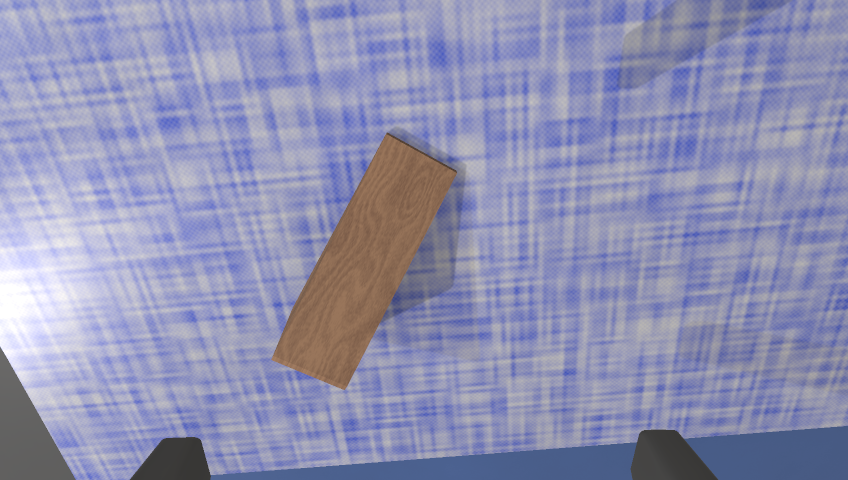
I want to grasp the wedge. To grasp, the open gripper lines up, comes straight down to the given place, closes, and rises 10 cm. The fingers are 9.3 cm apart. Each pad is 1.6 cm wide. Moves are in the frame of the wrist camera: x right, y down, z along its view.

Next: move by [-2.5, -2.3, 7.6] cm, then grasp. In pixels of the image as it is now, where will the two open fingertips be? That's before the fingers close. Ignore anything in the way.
[227, 304] and [478, 301]

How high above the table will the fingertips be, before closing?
1.5 cm

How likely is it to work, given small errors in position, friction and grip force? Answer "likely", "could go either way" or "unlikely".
likely
